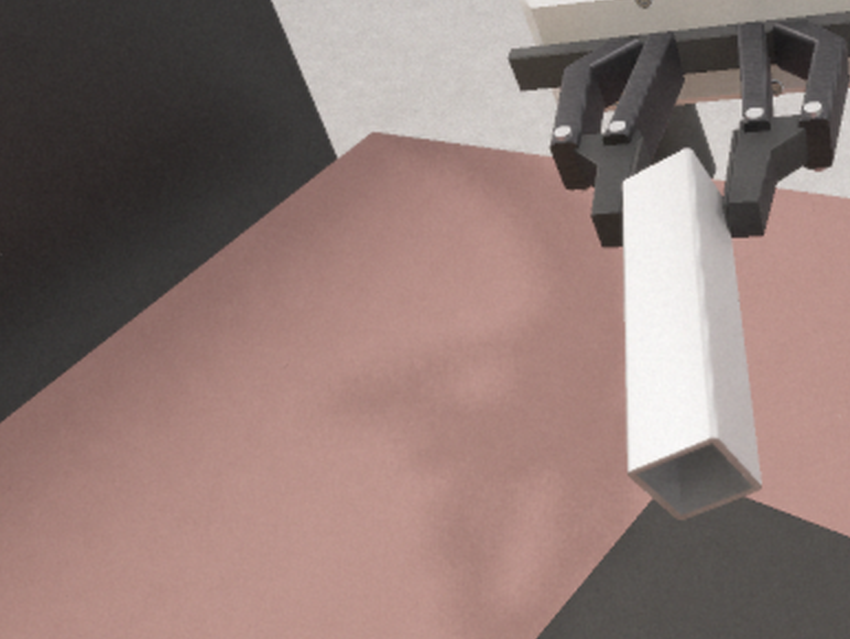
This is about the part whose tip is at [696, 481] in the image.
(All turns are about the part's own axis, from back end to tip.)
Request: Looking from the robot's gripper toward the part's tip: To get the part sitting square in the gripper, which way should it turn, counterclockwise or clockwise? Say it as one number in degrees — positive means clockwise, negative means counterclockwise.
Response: -18
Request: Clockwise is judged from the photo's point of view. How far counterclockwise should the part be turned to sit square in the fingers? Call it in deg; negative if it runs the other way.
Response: -18
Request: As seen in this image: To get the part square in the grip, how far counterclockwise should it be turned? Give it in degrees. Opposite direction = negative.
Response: -18
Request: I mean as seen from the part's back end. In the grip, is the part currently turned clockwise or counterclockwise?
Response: clockwise
